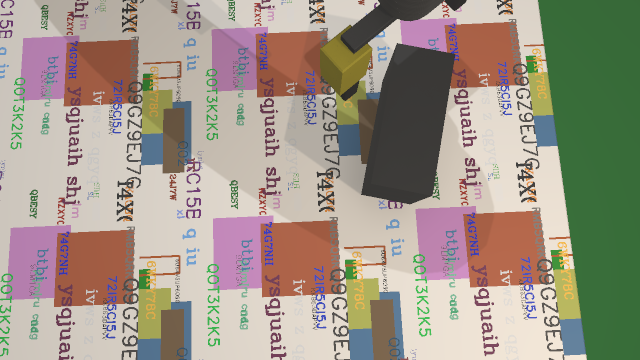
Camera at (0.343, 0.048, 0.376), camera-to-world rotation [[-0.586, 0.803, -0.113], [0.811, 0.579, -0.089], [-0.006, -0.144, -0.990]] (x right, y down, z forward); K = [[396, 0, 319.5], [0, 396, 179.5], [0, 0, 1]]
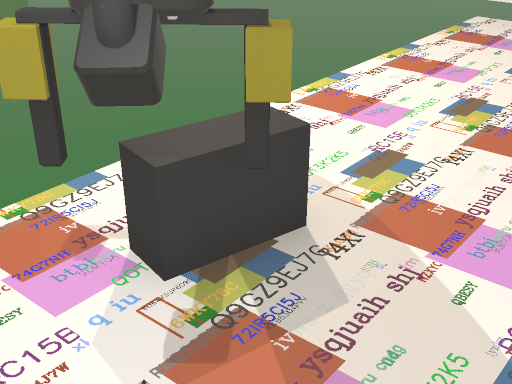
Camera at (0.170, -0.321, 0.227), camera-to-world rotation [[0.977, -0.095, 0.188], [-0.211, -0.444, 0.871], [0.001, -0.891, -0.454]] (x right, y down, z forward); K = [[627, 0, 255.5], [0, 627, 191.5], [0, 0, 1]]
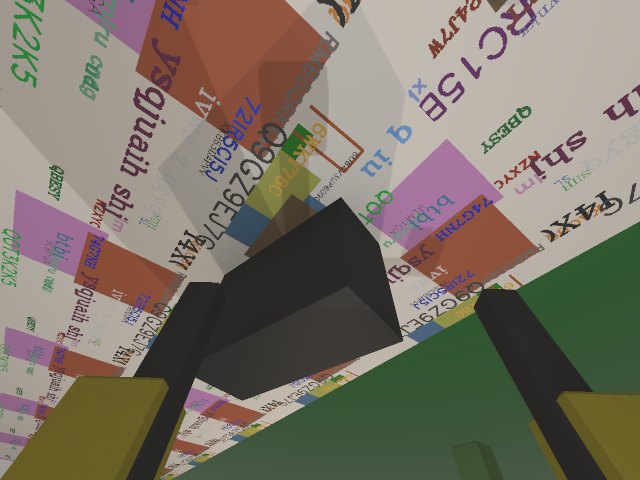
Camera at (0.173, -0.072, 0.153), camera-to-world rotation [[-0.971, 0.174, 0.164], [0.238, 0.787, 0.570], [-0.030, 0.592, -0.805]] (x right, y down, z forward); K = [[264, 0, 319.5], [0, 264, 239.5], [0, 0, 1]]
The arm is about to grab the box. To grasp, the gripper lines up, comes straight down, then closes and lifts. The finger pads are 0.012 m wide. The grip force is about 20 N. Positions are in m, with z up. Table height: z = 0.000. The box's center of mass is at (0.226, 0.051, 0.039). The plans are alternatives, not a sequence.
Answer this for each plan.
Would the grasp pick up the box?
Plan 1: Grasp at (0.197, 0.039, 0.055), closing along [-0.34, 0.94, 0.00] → Yes.
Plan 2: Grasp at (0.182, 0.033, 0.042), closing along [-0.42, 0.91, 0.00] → Yes.
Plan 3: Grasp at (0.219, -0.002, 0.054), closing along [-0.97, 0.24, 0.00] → No.
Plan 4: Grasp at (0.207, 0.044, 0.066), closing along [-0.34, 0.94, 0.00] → Yes.
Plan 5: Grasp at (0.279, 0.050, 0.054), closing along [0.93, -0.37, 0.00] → No.
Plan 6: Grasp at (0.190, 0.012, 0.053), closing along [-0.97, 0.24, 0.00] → No.
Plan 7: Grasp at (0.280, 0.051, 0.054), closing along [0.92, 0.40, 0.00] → No.
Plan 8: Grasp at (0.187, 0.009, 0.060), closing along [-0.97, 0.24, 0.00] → No.
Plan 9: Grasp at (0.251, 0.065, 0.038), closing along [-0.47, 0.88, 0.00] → Yes.
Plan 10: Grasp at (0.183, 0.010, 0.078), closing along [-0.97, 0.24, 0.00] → No.
